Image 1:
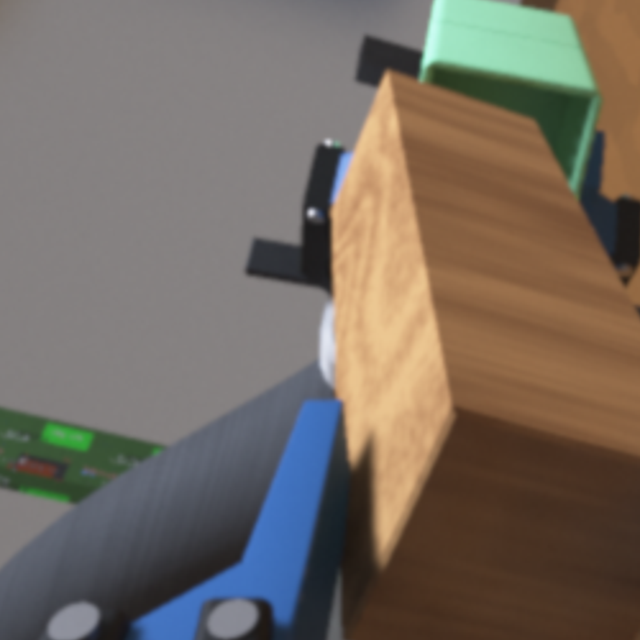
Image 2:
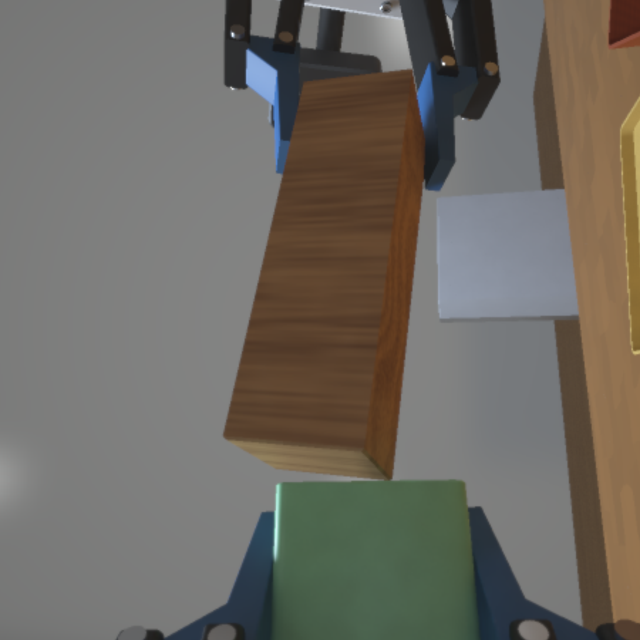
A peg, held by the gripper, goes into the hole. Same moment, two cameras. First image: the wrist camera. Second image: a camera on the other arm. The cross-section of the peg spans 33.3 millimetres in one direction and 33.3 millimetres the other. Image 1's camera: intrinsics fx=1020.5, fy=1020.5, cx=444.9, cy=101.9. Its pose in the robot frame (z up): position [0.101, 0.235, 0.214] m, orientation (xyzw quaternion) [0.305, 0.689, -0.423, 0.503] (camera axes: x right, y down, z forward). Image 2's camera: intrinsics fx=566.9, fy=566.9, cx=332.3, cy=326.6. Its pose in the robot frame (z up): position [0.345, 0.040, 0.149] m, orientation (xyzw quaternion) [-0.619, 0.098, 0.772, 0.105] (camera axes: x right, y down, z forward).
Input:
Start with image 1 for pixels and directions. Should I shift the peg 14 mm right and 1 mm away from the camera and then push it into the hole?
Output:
Not yet. Tilt the peg's tail end 8 degrees left, pivoting on its tip. Turn it 11 degrees counterclockwise, as seen from its tail end. Then make that move, and slide it straight in.

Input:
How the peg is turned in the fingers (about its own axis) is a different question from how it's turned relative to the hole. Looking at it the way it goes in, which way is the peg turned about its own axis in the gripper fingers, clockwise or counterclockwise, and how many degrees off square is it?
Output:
26° clockwise

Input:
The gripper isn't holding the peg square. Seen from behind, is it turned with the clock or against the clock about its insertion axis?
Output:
It's turned with the clock.

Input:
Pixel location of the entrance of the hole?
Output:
[496, 158]

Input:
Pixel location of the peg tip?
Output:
[432, 163]

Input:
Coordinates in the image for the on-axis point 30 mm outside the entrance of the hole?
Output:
[499, 215]

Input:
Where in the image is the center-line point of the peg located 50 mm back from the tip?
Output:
[462, 282]

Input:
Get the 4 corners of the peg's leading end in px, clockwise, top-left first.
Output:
[389, 72], [529, 120], [472, 247], [335, 205]

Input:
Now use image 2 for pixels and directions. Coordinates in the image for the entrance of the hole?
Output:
[371, 494]

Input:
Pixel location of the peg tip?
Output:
[312, 461]

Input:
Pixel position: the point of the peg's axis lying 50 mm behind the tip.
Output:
[341, 282]

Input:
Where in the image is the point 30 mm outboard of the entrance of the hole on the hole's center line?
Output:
[368, 375]

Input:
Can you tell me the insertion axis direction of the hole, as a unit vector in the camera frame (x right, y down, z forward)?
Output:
[0.00, 0.91, -0.42]

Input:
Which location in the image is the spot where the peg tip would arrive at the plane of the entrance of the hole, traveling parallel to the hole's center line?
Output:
[312, 495]

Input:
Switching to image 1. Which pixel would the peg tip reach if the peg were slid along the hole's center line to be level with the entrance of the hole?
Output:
[433, 149]
